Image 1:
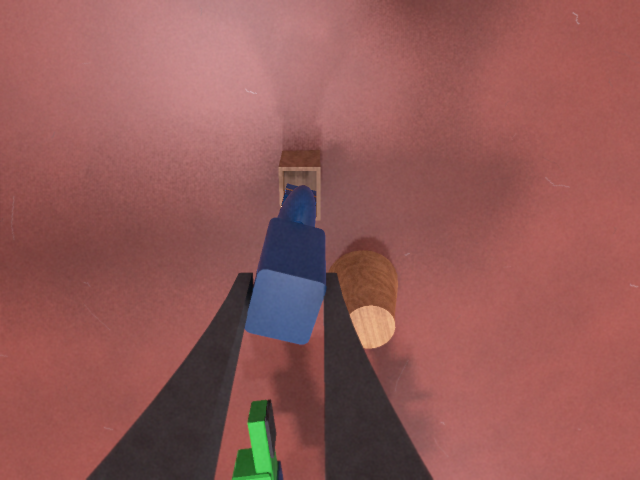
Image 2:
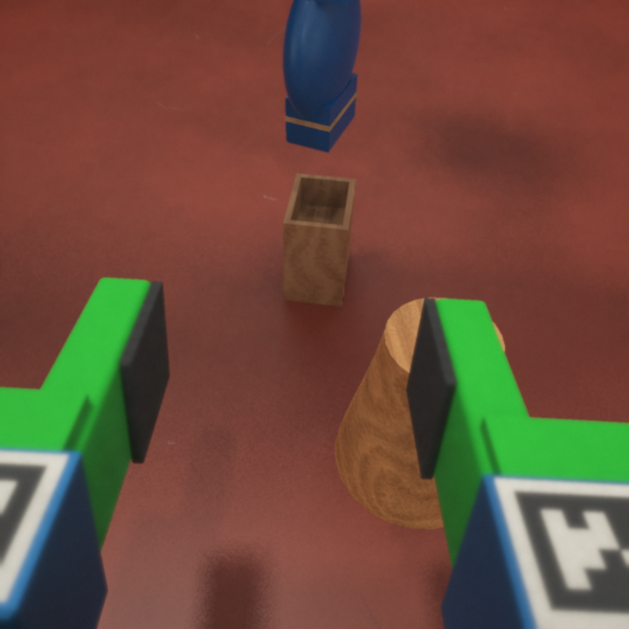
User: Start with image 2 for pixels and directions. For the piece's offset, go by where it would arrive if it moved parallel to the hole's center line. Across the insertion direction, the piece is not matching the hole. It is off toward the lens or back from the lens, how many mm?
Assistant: Back from the lens, 1.9 mm.
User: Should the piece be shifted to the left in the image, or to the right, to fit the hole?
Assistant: It should be shifted to the right.
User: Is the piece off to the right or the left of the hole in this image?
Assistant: The left
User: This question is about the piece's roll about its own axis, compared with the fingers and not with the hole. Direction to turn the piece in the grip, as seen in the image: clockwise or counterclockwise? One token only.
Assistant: counterclockwise
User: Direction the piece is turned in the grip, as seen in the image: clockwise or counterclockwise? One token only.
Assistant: clockwise
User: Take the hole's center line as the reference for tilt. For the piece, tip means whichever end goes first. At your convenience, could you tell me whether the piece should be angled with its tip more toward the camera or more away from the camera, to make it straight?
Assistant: Toward
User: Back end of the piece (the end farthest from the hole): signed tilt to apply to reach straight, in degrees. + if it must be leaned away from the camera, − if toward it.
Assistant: 2.1°
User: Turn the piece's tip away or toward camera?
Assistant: toward
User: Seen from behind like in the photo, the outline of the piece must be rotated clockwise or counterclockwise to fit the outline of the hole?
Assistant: counterclockwise
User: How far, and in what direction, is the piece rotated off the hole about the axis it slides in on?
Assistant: 15.9 degrees clockwise
